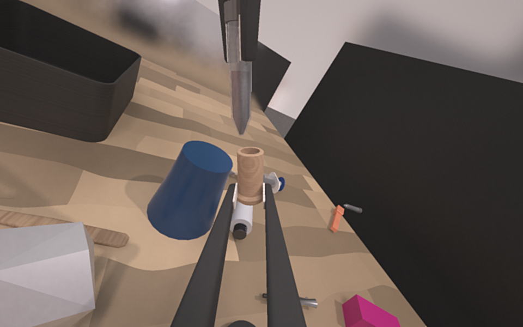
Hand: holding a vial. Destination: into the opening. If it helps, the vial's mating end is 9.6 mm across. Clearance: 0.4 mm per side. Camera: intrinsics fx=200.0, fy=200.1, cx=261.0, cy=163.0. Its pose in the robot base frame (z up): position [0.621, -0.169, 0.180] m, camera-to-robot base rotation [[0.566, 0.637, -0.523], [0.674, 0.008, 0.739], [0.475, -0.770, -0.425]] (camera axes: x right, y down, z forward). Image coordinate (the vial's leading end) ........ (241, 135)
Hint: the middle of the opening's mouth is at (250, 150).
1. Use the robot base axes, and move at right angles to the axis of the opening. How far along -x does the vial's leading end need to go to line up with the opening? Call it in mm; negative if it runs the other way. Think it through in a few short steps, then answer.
Move right ≈ 4.5 mm, along [0.52, 0.73, 0.45]
Move farther from the camera ≈ 2.8 mm, along [-0.77, 0.62, -0.12]
x: 4.5 × 0.52 + 2.8 × -0.77 = 0.2 mm
Answer: -0.2
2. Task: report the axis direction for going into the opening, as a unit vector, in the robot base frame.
[0.37, 0.29, -0.88]
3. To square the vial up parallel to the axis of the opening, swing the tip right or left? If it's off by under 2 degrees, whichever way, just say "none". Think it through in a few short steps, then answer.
Tip at (241, 135)
50 mm back along its center line: (239, 14)
If it were straight, that would be at (238, 14)
The difference has a component of 0.9 px right
At about 2.51 px/mm, that's 0.9 / 2.51 = 0.4 mm
Its back end leans asin(0.4 / 50) = 0° that way
Answer: none
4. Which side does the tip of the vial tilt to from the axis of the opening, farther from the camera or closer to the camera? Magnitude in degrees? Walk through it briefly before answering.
If it were straight, the vial would be seen about 75° from end-on
It's seen about 74° from end-on
Its back end leans 75 - 74 = 1° closer to the camera, so its tip points farther from the camera
Answer: farther, 1 degree
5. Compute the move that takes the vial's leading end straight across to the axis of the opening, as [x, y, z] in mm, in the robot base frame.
[0.2, 5.0, 1.7]
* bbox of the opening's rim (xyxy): [240, 147, 260, 154]
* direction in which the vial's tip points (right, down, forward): [-0.03, 0.91, 0.41]
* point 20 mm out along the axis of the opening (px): (250, 112)
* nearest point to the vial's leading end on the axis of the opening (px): (250, 134)
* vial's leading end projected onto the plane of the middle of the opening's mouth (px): (241, 152)
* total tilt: 1 degree
